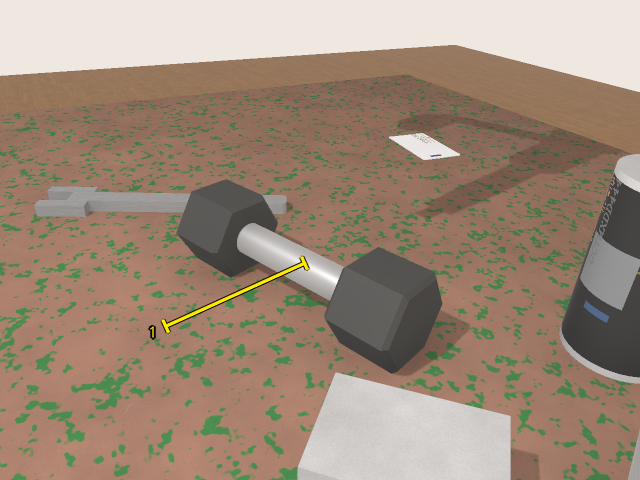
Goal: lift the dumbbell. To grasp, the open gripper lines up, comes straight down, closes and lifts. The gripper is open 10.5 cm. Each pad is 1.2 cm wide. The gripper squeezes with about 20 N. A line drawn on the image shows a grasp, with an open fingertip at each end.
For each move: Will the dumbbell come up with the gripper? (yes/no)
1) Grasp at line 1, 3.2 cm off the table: no
